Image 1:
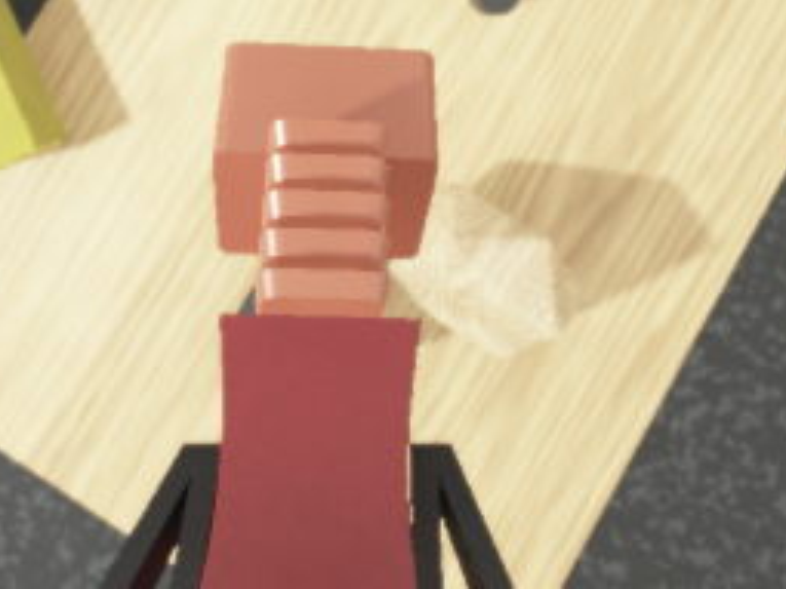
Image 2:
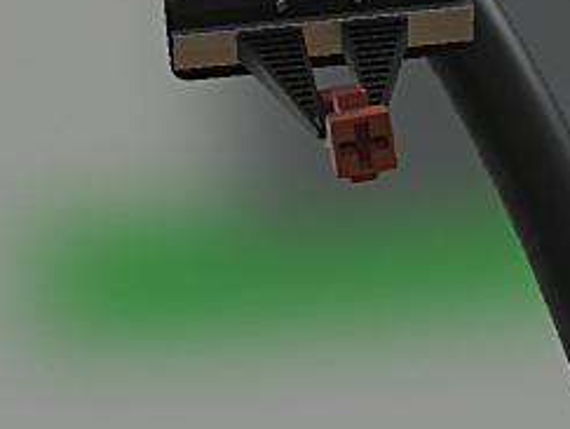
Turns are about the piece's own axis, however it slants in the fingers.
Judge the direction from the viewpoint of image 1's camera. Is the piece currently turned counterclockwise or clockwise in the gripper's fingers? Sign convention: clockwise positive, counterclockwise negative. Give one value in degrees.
+5
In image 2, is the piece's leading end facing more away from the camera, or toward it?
Toward
